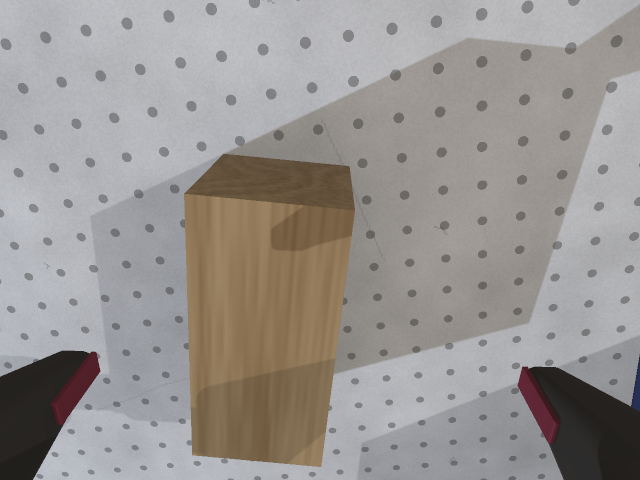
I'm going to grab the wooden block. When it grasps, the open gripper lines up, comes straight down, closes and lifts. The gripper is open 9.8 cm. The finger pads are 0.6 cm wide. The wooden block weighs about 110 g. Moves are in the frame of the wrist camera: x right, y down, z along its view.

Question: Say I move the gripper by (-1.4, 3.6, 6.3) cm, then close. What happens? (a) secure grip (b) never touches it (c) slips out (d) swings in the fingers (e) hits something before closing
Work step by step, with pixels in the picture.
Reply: Open fingertips: (143, 412) and (406, 421)
Their height above the table: 2.8 cm
Way in: clear.
The fingers overlap it by 1.7 cm from their tips.
Width at the pads: 4.3 cm
Once gripped, the pads press on it head-on.
Weight: about 110 g
Center of mass: (271, 308), 4.5 cm horizontally from the middle of where it's gripped
The pads can hold that.
Answer: a
